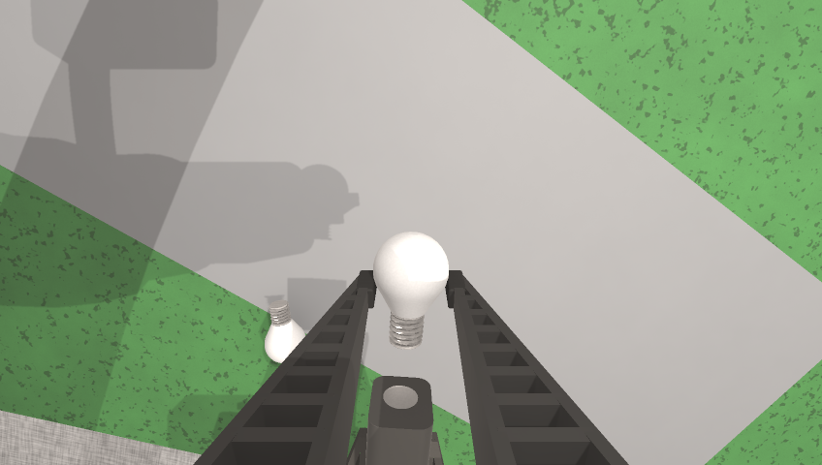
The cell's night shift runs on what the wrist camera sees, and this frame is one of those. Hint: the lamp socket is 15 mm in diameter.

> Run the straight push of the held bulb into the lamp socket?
Yes. It's lined up and straight, so guide it straight in.
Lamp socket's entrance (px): [400, 396]
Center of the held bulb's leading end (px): [405, 341]
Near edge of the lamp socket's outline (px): [399, 408]
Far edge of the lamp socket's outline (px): [401, 385]
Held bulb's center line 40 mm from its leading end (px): [412, 248]
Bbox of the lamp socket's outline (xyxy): [383, 385, 417, 409]
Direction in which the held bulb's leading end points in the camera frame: [-0.07, 0.96, 0.26]
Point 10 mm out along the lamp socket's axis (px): [402, 376]
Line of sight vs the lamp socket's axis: 52°
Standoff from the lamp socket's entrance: 26.8 mm
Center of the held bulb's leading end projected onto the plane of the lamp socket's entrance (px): [400, 396]
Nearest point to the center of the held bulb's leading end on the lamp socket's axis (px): [405, 341]
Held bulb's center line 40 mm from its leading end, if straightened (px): [413, 249]
